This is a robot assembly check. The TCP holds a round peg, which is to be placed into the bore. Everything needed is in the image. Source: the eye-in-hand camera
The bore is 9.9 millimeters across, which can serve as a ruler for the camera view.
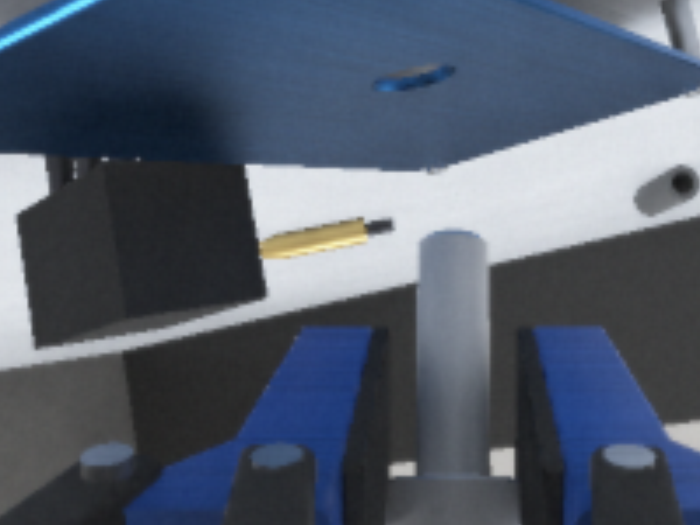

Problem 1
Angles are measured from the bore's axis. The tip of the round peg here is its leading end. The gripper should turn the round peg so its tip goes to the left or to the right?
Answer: So the tip goes to the left.
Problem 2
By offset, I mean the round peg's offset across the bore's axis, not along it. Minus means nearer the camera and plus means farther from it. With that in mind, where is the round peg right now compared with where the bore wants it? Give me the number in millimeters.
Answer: +14.9 mm
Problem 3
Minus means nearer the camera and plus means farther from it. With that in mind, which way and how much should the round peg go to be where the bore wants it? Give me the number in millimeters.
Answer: -14.9 mm
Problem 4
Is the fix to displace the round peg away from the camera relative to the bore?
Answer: No
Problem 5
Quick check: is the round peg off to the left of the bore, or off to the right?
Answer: It's off to the right.
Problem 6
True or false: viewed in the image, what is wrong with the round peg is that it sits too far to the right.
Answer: True
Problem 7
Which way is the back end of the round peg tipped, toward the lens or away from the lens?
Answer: Toward the lens
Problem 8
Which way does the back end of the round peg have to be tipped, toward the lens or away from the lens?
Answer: Away from the lens
